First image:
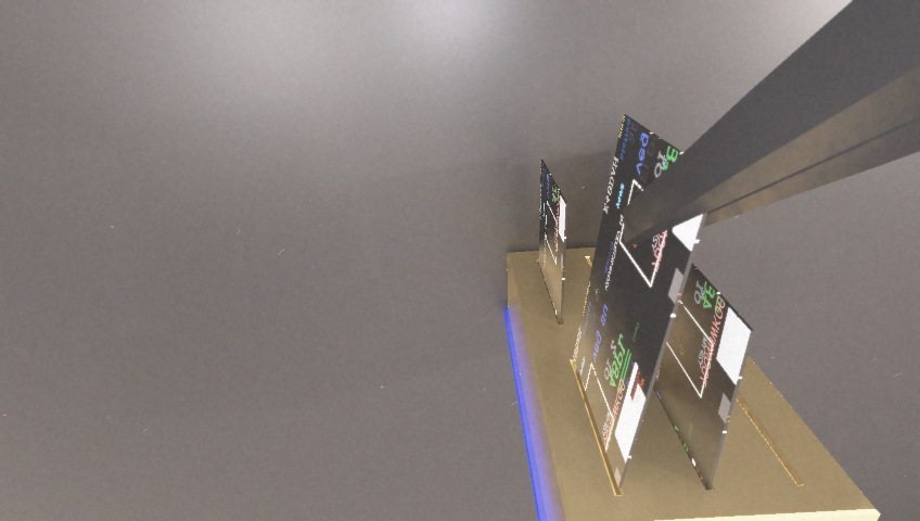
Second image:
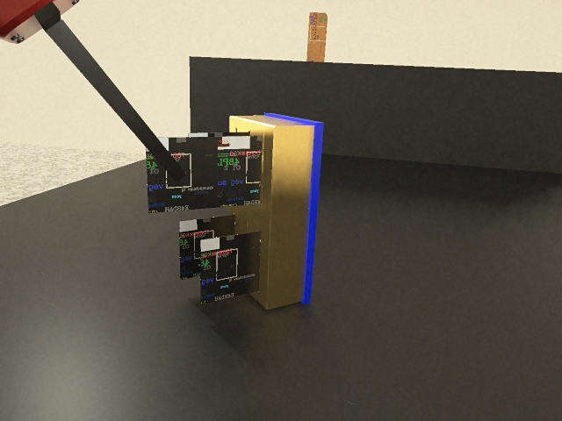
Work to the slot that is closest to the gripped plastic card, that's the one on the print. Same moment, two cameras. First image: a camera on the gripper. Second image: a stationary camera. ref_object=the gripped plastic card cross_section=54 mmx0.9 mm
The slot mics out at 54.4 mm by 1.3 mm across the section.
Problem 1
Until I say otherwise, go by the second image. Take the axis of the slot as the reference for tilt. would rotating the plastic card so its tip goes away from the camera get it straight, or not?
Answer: yes

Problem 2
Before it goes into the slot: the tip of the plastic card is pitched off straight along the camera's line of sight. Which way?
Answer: Toward the lens

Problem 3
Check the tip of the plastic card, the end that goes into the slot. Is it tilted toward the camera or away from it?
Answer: Toward the camera
